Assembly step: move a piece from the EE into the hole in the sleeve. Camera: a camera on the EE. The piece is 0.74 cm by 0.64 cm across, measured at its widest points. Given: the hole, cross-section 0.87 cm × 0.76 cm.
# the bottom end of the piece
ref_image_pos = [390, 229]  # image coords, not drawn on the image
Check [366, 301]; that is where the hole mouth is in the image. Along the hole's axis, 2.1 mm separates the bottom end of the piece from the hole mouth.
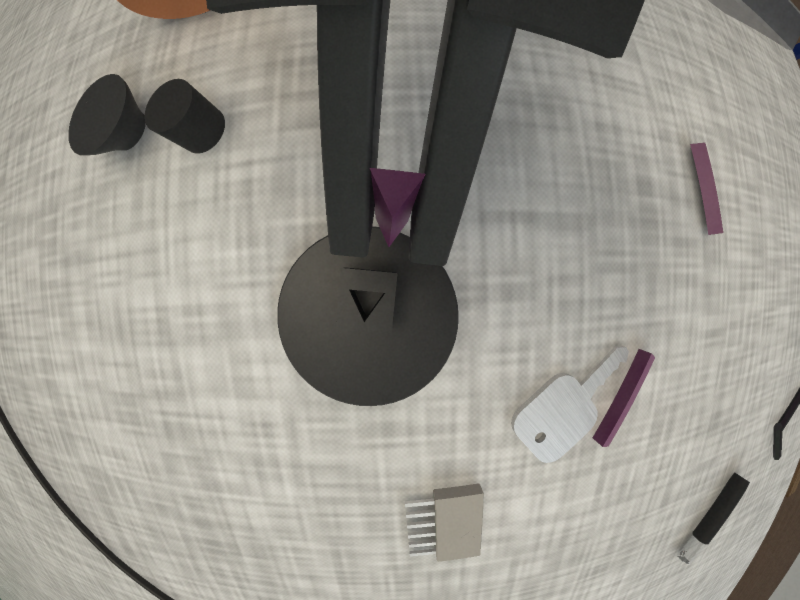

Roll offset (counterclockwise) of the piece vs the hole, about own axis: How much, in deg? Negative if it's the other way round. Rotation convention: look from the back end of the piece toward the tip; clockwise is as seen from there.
0
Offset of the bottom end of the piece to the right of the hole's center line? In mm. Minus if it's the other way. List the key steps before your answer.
Tip at [390, 229], hole at [366, 301]
Gap along the axis ≈ 2.1 mm
Pushed straight in, it lands at [390, 230]
Its miss has a component of 24.8 px right
Scale that way ≈ 4.24 px/mm
Offset = 24.8 / 4.24 = 5.8 mm
Answer: 5.8
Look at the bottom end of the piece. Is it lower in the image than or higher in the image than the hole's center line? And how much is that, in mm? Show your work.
Tip at [390, 229], hole at [366, 301]
Gap along the axis ≈ 2.1 mm
Pushed straight in, it lands at [390, 230]
Its miss has a component of 71.8 px toward the top of the picture
Scale that way ≈ 4.24 px/mm
Offset = 71.8 / 4.24 = 16.9 mm
Answer: 16.9 mm higher
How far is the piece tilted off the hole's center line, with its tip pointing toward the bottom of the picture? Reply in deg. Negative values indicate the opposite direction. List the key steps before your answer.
Tip at [390, 229]
30 mm back along its center line: [394, 196]
If it were straight, that would be at [392, 208]
The difference has a component of 11.4 px toward the top of the picture
At about 6.69 px/mm, that's 11.4 / 6.69 = 1.7 mm
Its back end leans asin(1.7 / 30) = 3° that way, so its tip points toward the bottom of the picture
Answer: 3
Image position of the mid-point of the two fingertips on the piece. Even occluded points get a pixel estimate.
[390, 234]
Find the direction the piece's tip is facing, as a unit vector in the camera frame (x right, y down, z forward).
[-0.05, -0.05, 1.00]
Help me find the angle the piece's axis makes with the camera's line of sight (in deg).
9
